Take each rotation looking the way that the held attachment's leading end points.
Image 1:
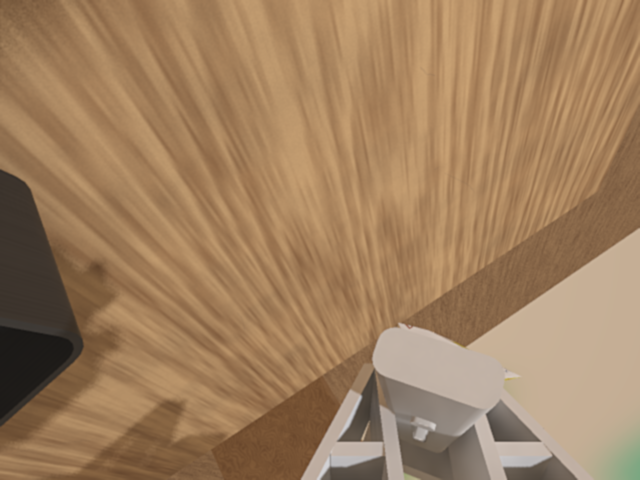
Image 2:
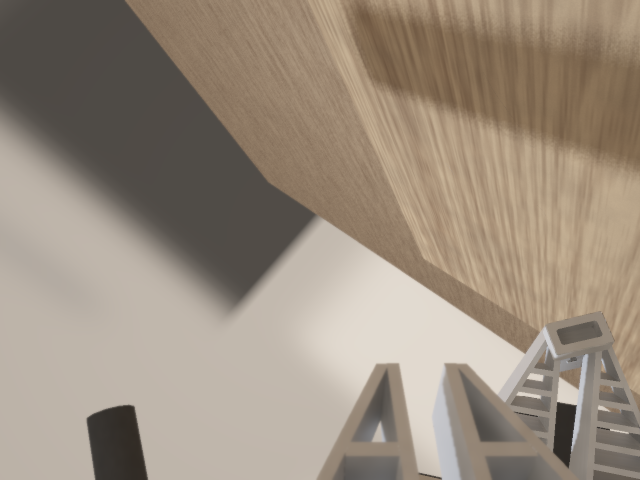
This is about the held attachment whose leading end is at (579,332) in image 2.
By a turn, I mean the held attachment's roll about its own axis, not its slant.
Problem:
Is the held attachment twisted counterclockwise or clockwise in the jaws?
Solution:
Clockwise
